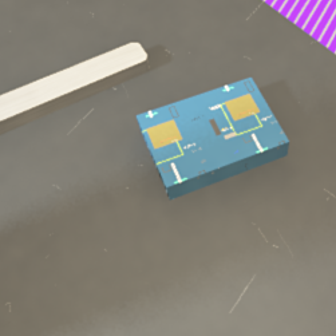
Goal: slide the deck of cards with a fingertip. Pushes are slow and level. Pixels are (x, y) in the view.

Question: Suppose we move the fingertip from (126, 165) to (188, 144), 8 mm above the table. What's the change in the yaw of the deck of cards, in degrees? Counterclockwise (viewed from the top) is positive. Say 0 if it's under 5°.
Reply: 0
